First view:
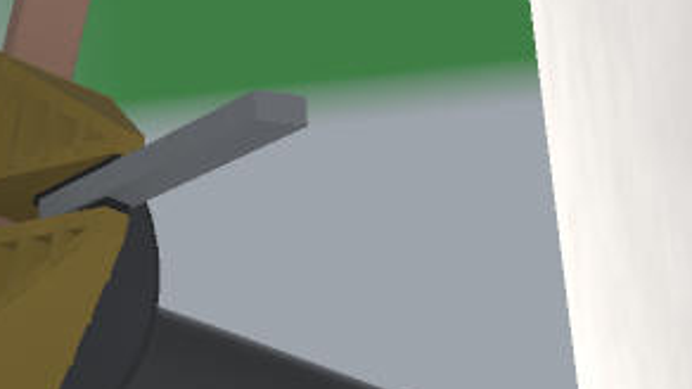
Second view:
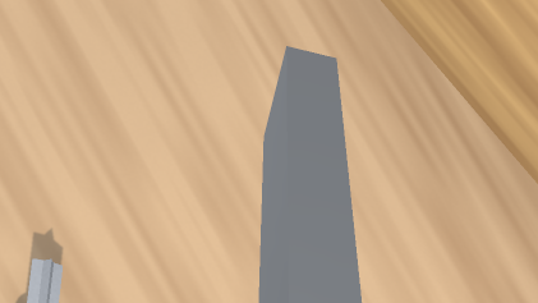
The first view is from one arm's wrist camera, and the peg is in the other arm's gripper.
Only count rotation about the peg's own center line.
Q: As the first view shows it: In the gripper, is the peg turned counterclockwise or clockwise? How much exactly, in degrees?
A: 15° counterclockwise

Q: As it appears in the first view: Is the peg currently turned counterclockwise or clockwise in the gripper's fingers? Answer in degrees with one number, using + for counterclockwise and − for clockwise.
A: +15

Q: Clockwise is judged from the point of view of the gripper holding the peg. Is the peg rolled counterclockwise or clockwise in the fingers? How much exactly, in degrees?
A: 15° clockwise
